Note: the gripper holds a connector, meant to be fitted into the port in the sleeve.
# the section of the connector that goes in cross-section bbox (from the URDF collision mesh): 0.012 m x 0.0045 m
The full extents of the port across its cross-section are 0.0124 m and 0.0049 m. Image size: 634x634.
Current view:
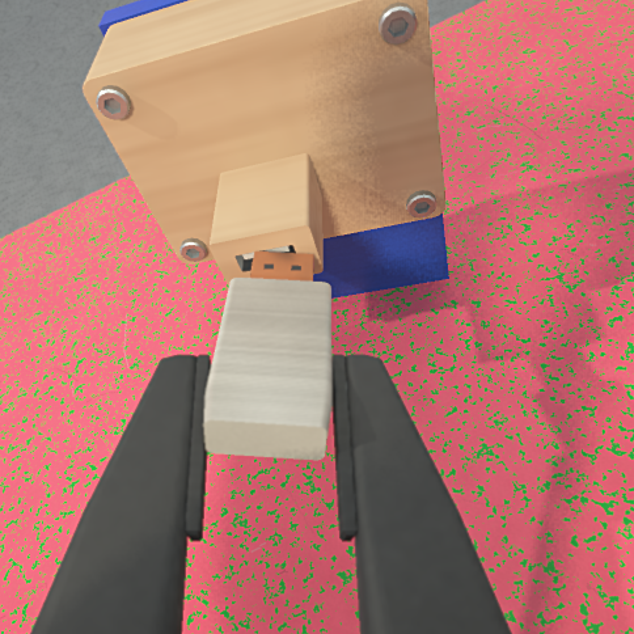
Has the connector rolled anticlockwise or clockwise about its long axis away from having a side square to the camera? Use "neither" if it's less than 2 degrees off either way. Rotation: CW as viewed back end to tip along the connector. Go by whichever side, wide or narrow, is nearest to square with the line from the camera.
anticlockwise

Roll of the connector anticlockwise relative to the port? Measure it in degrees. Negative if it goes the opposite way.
-17

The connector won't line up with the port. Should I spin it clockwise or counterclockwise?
Spin it 17° counterclockwise.

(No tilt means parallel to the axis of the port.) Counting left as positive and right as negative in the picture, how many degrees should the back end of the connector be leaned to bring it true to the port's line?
-2°

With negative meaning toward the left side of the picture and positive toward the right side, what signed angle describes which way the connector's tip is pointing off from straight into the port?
+2°

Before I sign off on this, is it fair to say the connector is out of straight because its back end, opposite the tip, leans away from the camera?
No

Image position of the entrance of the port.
(266, 258)

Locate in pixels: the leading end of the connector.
(283, 261)

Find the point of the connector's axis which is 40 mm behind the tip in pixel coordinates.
(269, 401)

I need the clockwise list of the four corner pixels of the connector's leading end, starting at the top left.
(254, 250), (314, 253), (312, 272), (254, 269)

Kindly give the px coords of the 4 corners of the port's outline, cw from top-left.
(234, 255), (293, 244), (299, 261), (242, 272)

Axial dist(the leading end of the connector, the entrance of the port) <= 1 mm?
yes

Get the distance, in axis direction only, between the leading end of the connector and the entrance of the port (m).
0.001 m

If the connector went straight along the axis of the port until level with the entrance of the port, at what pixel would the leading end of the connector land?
(283, 258)

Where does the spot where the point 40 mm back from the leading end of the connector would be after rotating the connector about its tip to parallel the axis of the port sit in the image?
(276, 435)

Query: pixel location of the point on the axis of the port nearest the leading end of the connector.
(266, 261)

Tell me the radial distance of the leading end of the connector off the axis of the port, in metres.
0.003 m
